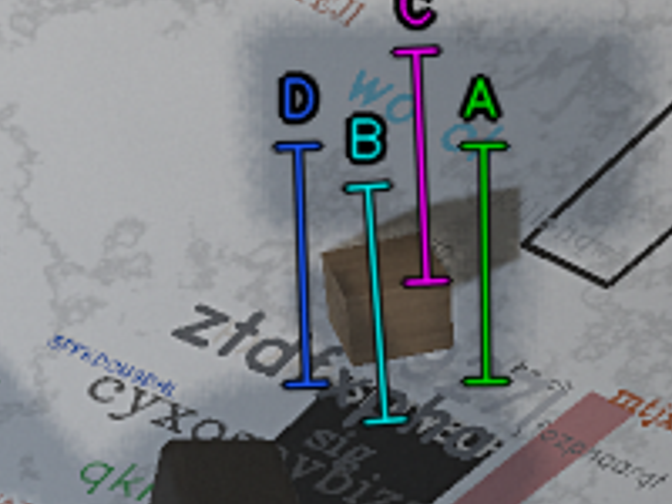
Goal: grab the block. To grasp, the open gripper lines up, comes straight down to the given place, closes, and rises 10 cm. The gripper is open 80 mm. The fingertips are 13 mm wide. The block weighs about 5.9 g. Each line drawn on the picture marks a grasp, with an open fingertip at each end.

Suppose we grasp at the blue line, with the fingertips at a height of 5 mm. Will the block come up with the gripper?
No
